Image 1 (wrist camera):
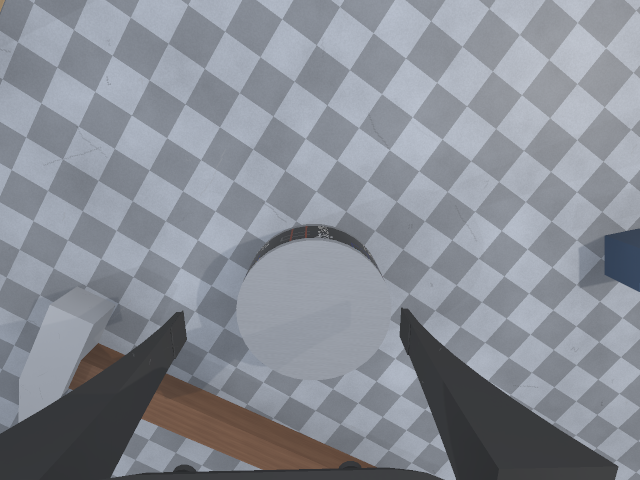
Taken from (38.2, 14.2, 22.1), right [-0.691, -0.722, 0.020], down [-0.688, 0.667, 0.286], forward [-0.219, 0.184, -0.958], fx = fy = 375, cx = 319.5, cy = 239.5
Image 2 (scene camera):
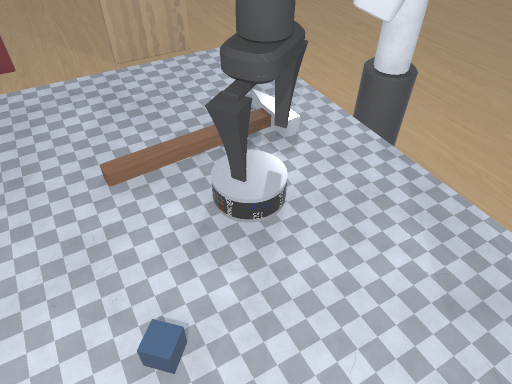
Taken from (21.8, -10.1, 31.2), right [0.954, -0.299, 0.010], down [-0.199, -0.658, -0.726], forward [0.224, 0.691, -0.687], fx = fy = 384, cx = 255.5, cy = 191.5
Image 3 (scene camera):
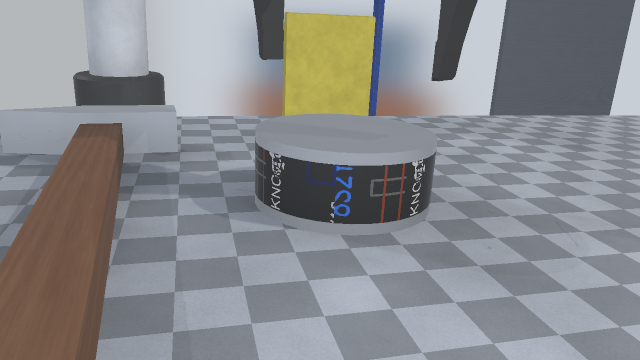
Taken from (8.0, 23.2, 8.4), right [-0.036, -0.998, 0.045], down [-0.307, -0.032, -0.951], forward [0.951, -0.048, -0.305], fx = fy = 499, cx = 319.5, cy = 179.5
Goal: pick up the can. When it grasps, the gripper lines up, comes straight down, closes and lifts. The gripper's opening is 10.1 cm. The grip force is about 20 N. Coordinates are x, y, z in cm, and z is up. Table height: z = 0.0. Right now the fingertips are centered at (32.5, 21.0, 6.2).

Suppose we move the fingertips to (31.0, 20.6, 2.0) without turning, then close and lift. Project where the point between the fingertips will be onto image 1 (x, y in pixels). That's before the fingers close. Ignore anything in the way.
(318, 299)

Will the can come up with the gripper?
Yes.
